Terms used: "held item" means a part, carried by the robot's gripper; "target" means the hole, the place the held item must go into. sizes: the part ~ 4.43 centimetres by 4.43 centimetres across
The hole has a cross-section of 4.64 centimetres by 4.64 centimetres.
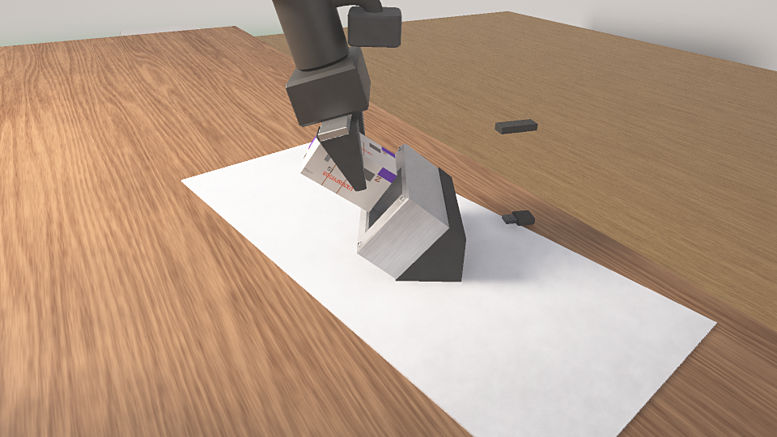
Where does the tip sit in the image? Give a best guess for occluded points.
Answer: x=382, y=182
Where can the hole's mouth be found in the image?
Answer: x=383, y=199
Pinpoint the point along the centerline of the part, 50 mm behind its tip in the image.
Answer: x=335, y=155
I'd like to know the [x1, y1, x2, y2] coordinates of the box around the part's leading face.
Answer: [368, 154, 397, 212]
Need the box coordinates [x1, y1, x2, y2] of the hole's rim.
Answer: [366, 169, 400, 230]
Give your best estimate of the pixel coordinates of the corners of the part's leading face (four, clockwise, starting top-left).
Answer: x=395, y=154, x=397, y=175, x=368, y=212, x=368, y=189
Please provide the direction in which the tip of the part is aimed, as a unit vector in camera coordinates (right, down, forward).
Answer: [0.82, 0.47, 0.31]
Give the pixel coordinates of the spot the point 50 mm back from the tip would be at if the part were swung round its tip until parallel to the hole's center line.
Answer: x=338, y=151
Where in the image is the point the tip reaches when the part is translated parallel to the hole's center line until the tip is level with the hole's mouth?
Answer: x=385, y=185
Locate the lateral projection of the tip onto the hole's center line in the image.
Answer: x=380, y=197
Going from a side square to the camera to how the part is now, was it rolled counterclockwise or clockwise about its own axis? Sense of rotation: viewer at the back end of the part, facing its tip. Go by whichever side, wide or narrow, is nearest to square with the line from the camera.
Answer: Clockwise
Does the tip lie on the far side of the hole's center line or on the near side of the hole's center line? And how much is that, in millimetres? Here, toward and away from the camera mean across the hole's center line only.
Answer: Unclear from this view: somewhere between 16.0 mm to the far side and 29.0 mm to the far side. A closer look or another angle would help.
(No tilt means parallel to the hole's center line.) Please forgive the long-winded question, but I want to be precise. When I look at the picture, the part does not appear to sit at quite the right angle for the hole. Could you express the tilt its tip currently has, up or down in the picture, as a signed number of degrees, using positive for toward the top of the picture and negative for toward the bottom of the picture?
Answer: +5°
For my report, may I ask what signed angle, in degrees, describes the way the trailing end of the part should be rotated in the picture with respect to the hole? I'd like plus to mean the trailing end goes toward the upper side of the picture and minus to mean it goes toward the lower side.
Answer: +5°
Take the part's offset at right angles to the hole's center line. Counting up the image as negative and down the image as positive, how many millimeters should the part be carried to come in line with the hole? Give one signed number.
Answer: +11.4 mm
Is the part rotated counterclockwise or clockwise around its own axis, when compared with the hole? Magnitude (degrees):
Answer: Counterclockwise, 1°
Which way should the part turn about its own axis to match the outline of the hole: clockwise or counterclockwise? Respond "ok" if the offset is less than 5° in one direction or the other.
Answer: ok
